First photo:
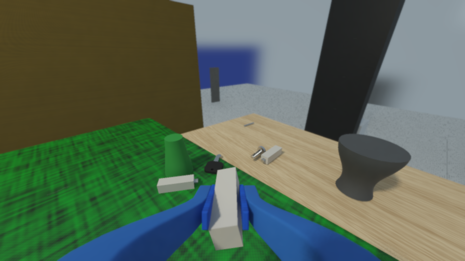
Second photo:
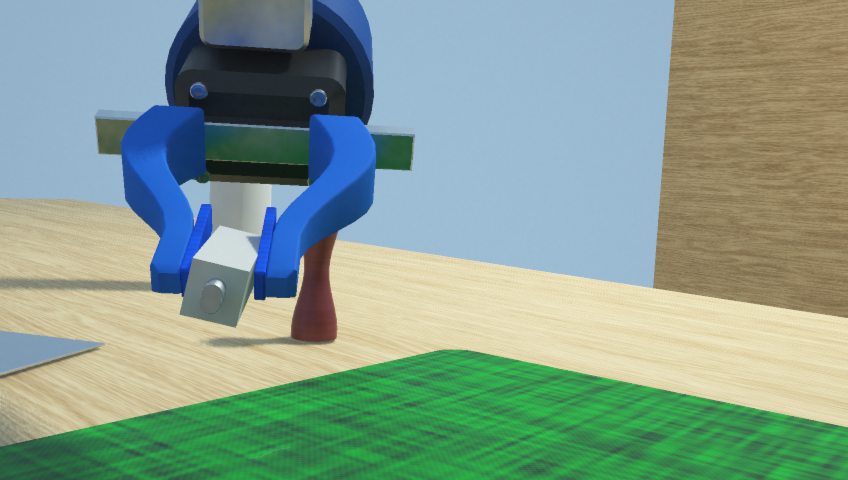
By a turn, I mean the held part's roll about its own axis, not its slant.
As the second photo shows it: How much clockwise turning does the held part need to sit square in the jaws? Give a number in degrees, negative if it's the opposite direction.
-12
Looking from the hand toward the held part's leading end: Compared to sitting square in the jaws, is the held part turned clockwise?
No
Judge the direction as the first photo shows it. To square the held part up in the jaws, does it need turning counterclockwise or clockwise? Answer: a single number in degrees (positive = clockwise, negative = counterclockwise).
12
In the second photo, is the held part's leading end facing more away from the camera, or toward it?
Toward
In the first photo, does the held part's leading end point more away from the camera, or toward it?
Away
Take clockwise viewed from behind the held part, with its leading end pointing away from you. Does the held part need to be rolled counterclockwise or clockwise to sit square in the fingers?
Clockwise
